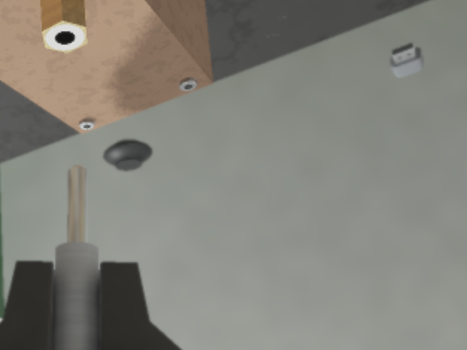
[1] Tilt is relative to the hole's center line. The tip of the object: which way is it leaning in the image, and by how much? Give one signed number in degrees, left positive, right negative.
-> -4°
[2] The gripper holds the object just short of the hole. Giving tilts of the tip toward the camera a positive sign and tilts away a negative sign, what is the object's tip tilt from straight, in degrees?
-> -6°
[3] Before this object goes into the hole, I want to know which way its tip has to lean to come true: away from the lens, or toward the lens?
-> Toward the lens
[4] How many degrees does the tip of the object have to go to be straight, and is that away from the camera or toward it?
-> 6°, toward the camera
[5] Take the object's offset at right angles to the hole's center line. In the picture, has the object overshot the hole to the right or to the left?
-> It has overshot to the right.
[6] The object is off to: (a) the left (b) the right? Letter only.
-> b
